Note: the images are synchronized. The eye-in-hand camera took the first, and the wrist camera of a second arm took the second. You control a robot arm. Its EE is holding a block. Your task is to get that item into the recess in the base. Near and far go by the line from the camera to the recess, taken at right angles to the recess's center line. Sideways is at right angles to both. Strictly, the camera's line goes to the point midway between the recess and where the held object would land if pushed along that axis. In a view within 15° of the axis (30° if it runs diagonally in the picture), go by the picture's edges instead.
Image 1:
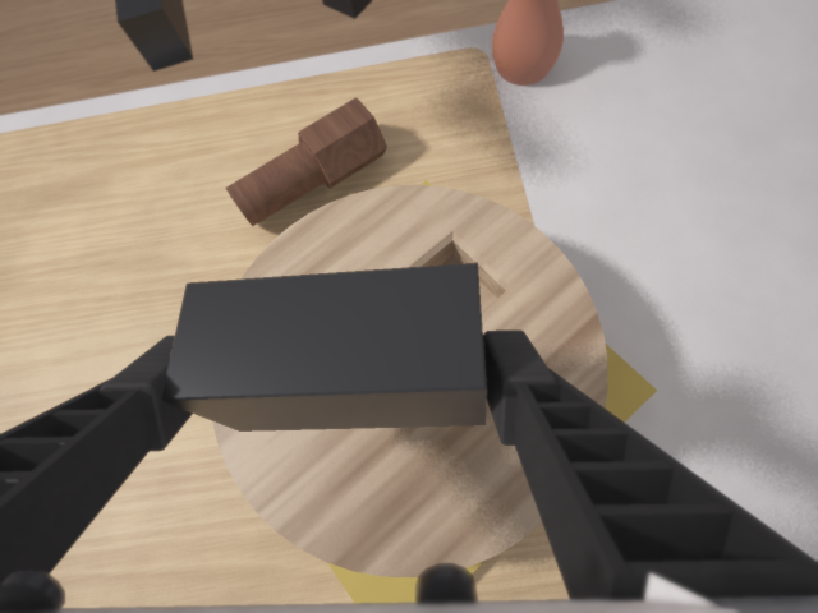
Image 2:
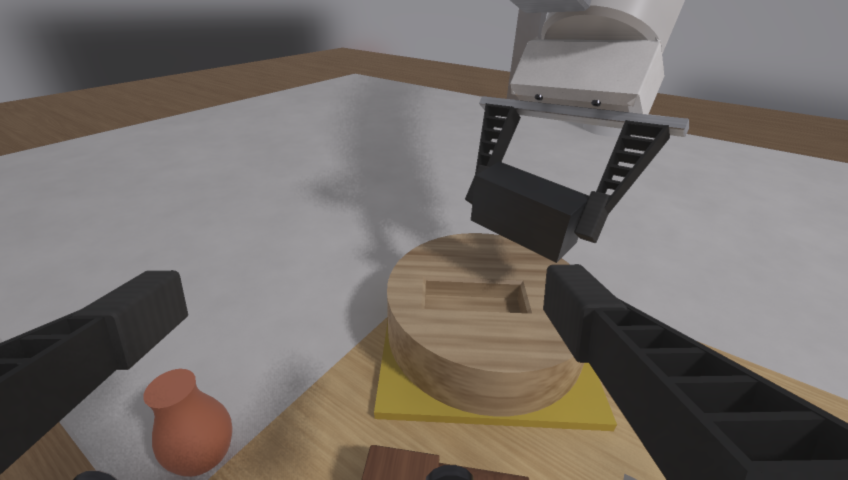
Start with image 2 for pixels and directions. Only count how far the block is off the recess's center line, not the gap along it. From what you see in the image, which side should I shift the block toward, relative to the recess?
The left
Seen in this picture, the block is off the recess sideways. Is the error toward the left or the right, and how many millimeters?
Toward the right, 22 mm
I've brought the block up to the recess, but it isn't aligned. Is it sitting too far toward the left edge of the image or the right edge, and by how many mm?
The right edge, 22 mm
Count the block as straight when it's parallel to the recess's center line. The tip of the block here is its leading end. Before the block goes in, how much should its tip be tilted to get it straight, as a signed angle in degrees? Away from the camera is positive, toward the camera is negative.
-5°
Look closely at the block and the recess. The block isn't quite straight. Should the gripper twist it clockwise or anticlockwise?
anticlockwise
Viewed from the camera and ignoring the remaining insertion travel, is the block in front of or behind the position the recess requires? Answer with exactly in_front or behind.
behind
